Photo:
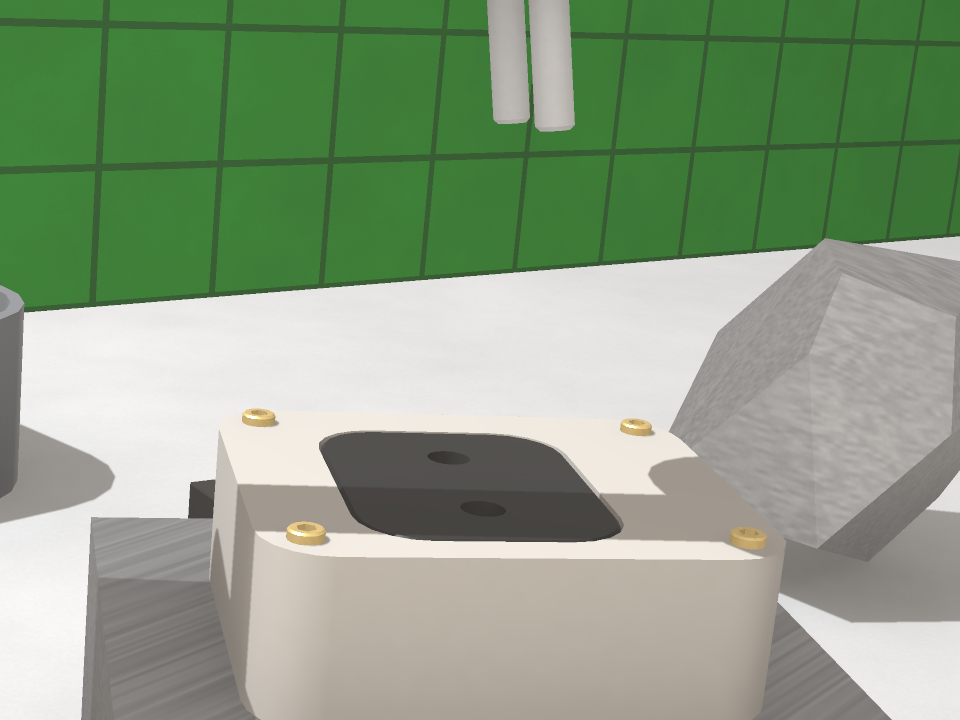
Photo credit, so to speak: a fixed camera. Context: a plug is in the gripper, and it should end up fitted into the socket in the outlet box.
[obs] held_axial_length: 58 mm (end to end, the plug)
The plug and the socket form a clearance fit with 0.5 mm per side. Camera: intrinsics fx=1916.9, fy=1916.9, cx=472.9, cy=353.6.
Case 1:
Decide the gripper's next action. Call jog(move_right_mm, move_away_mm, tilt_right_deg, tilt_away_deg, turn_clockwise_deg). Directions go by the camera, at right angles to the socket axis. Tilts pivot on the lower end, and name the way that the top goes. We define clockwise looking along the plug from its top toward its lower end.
jog(-3.6, 6.2, 9, -4, 0)
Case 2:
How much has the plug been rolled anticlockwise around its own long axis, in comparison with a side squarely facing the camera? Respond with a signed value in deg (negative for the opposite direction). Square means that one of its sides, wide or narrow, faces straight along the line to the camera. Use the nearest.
14.8
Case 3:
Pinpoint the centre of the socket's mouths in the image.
(465, 482)
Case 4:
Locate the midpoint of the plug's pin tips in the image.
(532, 126)
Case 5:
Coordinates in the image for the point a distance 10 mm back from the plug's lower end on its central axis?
(528, 37)
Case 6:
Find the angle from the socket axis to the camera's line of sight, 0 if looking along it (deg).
71.6
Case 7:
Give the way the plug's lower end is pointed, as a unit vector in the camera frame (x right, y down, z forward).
[0.06, 0.98, 0.18]
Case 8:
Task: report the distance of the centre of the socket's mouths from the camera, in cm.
23.7 cm
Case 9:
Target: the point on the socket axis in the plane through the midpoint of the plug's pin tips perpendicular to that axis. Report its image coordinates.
(502, 116)
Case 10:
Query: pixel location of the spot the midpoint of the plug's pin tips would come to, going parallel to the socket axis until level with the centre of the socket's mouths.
(493, 501)
